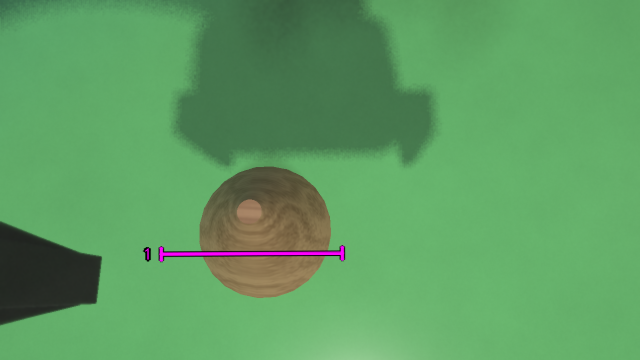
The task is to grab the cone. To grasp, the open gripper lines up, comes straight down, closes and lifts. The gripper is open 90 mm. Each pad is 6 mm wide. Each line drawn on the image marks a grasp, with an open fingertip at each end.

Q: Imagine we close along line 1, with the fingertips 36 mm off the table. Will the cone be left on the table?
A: Yes
